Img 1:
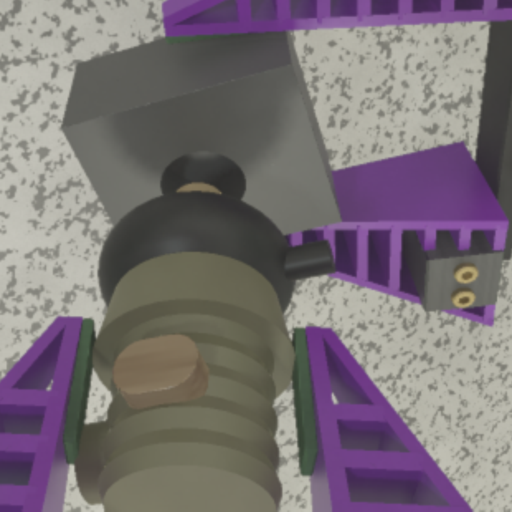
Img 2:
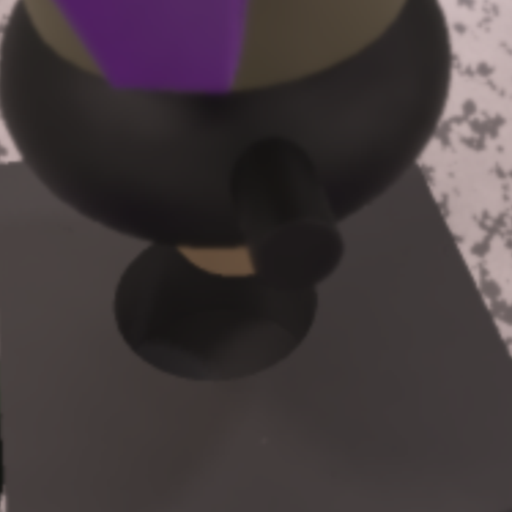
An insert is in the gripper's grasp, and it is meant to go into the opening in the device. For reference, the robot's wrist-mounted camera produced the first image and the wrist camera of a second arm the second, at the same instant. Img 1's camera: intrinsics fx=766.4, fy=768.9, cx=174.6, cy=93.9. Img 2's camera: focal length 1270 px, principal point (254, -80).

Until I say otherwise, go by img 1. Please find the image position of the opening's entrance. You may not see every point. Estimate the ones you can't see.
(203, 185)

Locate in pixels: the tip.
(198, 201)

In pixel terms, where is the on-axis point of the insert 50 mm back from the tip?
(190, 455)

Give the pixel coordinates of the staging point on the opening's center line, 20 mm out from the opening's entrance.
(203, 259)

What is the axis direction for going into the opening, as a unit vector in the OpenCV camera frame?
[0.03, -0.57, 0.82]

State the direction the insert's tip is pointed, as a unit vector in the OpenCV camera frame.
[0.05, -0.60, 0.80]

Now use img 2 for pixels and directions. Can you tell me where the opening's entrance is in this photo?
(215, 297)

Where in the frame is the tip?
(237, 231)

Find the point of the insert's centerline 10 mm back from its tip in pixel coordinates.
(230, 137)

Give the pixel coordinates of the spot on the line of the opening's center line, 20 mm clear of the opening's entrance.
(208, 114)

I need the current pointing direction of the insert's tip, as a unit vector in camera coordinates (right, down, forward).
[0.05, 0.87, 0.49]

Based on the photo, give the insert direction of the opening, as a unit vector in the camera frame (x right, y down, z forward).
[0.01, 0.86, 0.51]

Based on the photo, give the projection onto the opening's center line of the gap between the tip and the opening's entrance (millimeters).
6.9 mm

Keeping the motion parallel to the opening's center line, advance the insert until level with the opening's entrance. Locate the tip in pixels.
(239, 291)

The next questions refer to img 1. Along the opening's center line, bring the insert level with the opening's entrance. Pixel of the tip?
(198, 178)

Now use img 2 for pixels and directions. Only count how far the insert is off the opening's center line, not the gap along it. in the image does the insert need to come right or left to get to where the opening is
left

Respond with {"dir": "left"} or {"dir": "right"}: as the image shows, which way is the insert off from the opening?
{"dir": "right"}

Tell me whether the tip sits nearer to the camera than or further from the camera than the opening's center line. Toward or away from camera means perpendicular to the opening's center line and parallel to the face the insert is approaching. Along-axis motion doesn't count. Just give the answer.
further

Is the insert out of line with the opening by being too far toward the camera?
No

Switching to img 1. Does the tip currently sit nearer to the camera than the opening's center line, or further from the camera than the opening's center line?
nearer

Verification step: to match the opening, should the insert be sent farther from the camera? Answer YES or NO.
YES

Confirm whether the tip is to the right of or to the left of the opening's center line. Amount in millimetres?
left, 0.9 mm

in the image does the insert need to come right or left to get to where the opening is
right
